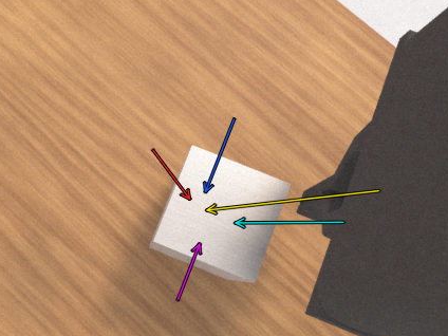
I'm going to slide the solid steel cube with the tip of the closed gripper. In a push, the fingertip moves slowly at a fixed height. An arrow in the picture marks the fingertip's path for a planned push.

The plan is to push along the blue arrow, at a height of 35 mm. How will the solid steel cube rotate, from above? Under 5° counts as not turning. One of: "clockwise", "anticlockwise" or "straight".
anticlockwise
